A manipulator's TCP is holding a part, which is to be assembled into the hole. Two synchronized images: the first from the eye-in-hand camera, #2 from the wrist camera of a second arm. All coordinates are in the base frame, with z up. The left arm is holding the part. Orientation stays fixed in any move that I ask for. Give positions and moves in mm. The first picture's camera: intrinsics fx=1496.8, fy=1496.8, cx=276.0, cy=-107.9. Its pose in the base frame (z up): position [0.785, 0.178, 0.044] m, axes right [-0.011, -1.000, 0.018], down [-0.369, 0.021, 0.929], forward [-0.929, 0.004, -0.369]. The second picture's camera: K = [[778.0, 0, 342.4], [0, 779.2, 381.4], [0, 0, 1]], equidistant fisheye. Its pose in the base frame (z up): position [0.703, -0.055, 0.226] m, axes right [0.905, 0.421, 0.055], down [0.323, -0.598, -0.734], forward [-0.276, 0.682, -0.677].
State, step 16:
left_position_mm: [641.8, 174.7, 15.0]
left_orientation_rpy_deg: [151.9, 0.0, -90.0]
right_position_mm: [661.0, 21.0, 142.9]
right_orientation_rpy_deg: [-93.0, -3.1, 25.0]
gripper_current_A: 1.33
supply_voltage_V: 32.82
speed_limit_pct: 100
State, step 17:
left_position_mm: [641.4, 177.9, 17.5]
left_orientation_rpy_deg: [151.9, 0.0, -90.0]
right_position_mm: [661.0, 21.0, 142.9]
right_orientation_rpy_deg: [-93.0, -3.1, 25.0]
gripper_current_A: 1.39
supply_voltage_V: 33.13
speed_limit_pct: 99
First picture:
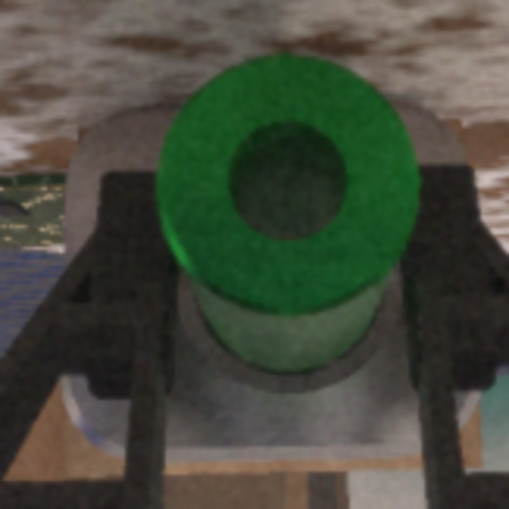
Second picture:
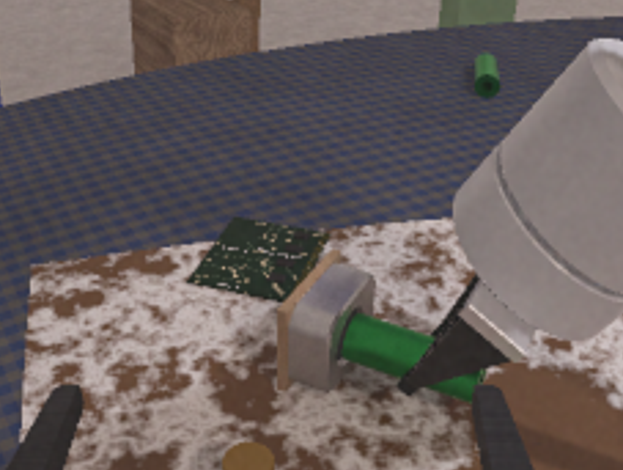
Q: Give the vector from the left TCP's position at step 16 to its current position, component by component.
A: [-0.4, 3.2, 2.5]
